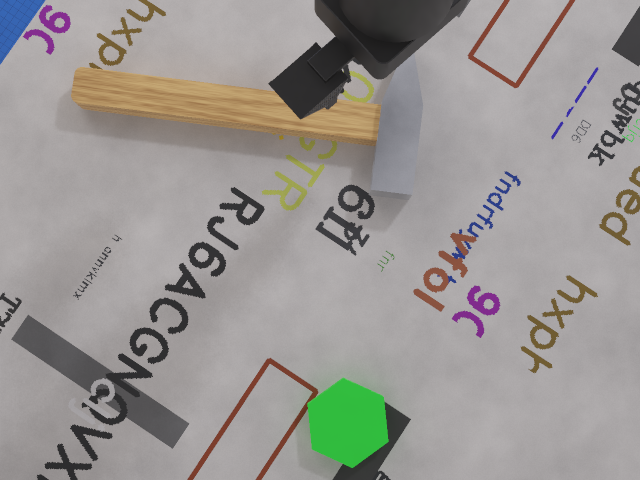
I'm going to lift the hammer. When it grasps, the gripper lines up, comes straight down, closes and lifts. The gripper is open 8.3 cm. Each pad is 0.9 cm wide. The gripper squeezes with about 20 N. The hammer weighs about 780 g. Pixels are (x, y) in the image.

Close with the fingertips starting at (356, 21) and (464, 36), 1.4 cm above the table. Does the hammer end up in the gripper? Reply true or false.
false
